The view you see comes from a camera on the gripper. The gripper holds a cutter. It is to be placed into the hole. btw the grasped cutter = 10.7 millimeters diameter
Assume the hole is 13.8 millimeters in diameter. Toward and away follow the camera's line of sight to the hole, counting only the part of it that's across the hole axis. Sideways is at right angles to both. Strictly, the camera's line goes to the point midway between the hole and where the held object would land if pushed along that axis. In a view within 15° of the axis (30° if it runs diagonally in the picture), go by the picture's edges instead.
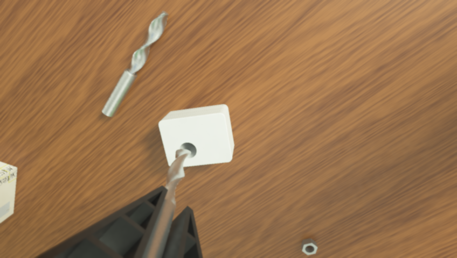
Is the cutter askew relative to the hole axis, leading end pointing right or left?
left
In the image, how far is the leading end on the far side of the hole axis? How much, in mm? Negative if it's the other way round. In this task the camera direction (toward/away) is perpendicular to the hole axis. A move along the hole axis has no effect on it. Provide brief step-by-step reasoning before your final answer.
Leading end at (183, 152), hole at (188, 150)
Gap along the axis ≈ 22.0 mm
Pushed straight in, it lands at (190, 140)
Its miss has a component of 10.1 px toward the camera
Scale that way ≈ 1.17 px/mm
Offset = 10.1 / 1.17 = 8.6 mm
Final answer: -8.6
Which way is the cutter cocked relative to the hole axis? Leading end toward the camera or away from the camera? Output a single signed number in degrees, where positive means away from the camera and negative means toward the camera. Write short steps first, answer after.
If it were straight, the cutter would be seen about 28° from end-on
It's seen about 34° from end-on
Its back end leans 34 - 28 = 6° away from the camera, so its leading end points toward the camera
Final answer: -6
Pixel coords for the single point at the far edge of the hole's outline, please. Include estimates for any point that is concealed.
(184, 157)
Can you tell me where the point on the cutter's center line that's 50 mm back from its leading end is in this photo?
(166, 201)
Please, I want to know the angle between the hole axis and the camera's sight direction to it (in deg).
27°
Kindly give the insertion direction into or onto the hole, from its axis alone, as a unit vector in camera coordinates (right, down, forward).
[0.08, -0.33, 0.94]
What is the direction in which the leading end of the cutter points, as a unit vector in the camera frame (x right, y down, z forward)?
[0.03, -0.45, 0.89]
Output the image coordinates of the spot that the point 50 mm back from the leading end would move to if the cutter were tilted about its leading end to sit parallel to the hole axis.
(160, 191)
